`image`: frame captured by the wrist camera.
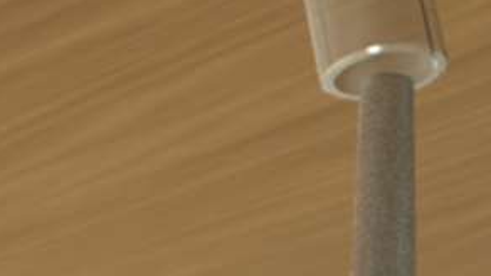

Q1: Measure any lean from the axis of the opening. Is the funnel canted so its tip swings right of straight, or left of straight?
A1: Right
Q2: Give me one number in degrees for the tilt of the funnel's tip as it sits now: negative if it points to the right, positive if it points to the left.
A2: -12°
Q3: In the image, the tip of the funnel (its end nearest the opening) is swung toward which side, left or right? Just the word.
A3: right
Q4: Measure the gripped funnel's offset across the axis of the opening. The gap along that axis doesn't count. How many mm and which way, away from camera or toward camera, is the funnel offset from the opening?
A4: 3.6 mm toward the camera.
